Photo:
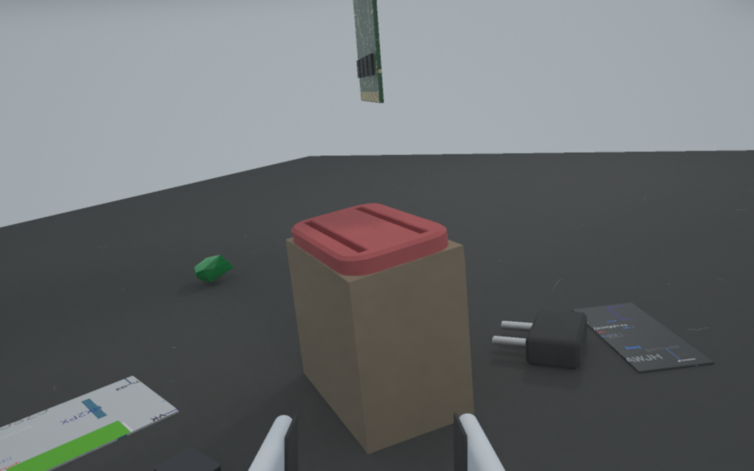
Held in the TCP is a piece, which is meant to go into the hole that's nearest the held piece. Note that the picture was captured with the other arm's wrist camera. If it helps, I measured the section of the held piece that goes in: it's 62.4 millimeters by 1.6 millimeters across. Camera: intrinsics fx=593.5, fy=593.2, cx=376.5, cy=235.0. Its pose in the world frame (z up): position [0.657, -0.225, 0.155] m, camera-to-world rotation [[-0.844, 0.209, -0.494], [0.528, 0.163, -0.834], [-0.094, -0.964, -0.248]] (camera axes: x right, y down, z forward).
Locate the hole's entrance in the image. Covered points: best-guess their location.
[387, 218]
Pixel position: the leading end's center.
[371, 101]
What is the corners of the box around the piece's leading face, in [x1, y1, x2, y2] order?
[361, 100, 383, 103]
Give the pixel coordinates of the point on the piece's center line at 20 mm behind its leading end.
[367, 50]
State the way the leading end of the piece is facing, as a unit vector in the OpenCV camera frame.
[0.08, 0.97, 0.24]
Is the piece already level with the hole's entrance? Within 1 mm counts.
No
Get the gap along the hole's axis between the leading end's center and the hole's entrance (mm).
49.2
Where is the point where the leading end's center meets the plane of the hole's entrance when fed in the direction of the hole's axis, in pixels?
[390, 216]
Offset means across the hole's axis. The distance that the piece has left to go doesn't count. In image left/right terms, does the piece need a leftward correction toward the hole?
Yes
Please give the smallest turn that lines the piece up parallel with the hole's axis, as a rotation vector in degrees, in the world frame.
[1, 6, 0]
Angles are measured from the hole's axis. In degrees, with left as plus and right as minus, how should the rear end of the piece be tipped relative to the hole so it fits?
+5°
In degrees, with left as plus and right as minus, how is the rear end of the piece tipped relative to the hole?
-5°
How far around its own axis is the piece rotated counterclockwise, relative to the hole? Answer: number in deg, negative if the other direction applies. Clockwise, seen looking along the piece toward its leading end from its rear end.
-17
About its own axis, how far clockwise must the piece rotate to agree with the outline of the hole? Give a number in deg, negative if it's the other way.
-17
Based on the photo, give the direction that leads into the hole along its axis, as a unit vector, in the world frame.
[-0.08, 0.01, -1.00]
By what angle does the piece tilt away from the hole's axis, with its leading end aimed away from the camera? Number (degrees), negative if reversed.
-2
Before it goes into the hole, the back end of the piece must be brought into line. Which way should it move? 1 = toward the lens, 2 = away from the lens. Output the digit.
1
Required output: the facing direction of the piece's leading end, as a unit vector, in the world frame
[0.02, -0.01, -1.00]
